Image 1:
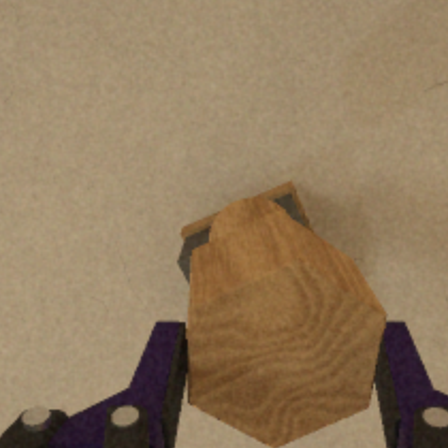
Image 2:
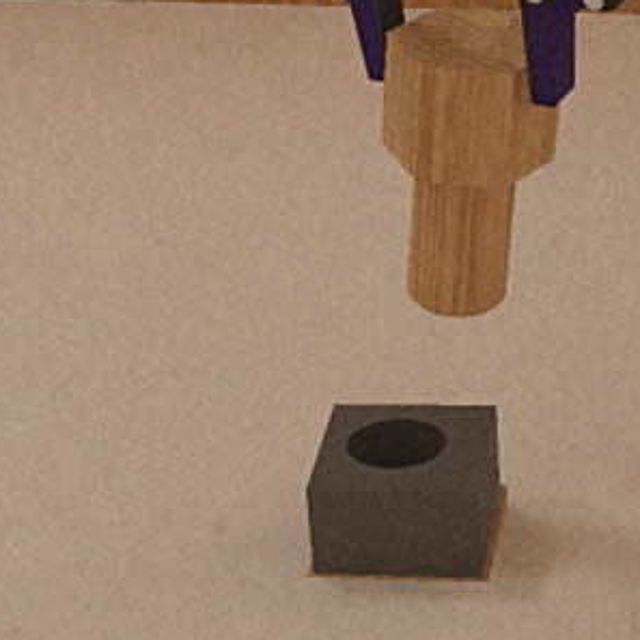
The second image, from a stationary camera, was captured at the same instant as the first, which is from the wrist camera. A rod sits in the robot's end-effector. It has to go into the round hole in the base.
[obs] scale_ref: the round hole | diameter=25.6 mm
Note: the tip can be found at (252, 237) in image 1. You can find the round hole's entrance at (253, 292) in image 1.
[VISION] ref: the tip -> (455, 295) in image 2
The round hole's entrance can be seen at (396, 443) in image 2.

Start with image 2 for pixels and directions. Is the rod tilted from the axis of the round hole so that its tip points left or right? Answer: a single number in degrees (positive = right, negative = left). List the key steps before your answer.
Tip at (455, 295)
50 mm back along its center line: (470, 116)
If it were straight, that would be at (446, 111)
The difference has a component of 23.0 px right
At about 4.11 px/mm, that's 23.0 / 4.11 = 5.6 mm
Its rear end leans asin(5.6 / 50) = 6° that way, so its tip points left
Answer: -6
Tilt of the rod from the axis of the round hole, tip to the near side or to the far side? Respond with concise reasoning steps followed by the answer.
If it were straight, the rod would be seen about 64° from end-on
It's seen about 61° from end-on
Its rear end leans 64 - 61 = 3° to the near side, so its tip points to the far side
Answer: Far side
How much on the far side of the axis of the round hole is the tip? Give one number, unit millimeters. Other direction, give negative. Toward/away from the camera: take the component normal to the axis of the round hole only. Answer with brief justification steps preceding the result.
Image 2: tip at (455, 295), round hole at (396, 443)
Image 1: tip at (252, 237), round hole at (253, 292)
Let g be the gap along the axis, d the offset away from image 2's camera, and s the offset to the right in image 2
s ≈ 17.1 mm
In image 2 it looks 36.7 mm out along the axis: 0.87 g + 0.49 d - 0.01 s = 36.7
In image 1 it looks -15.7 mm out along the axis: 0.42 g - 0.72 d - 0.55 s = -15.7
Solving: g = 28.2 mm, d = 25.2 mm
Answer: 25.2
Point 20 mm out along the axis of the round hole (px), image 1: (251, 318)
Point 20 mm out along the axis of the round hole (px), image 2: (392, 373)
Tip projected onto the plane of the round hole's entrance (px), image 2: (460, 392)
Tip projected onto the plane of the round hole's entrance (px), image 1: (255, 208)
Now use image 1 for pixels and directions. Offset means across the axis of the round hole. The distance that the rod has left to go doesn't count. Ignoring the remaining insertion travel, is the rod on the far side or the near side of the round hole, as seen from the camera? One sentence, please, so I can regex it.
It is on the near side.
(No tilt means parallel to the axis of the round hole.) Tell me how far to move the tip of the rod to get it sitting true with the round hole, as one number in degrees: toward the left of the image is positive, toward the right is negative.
-7°
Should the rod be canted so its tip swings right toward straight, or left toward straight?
Right
